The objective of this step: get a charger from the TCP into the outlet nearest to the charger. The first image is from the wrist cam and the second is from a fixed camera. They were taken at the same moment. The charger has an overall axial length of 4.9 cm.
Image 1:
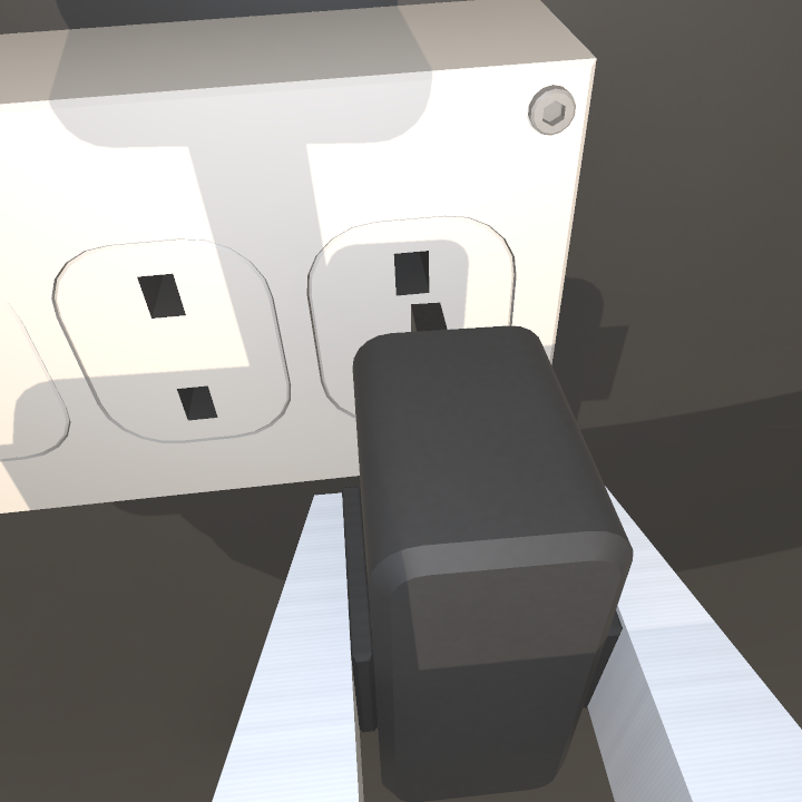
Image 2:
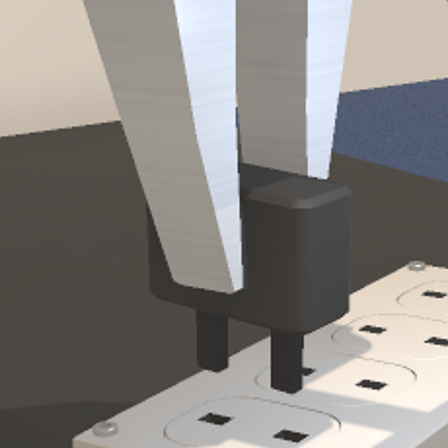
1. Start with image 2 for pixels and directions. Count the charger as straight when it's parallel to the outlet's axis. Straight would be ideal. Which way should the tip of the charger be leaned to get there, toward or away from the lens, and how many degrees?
Toward the lens, 1.7°
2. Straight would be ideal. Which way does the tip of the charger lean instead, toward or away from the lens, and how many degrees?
Away from the lens, 1.7°
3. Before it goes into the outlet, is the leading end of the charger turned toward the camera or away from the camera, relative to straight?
away
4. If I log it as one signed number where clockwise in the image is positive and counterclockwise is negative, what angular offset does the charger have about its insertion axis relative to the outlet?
2.1°
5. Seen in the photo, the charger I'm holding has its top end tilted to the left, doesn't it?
No
